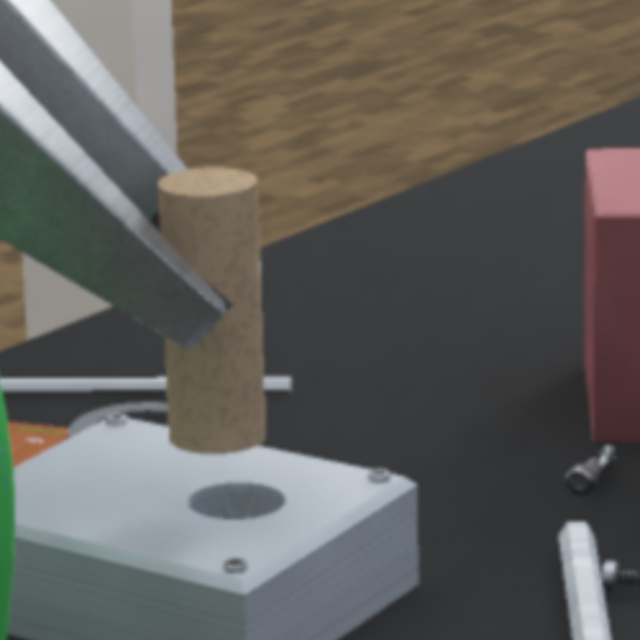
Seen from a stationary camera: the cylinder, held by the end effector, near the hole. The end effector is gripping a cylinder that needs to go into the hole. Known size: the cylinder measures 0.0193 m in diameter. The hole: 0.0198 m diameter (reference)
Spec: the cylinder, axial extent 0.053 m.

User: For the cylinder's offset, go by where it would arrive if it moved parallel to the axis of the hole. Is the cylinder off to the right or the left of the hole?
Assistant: It's off to the left.
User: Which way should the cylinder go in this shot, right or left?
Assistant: It should go right.
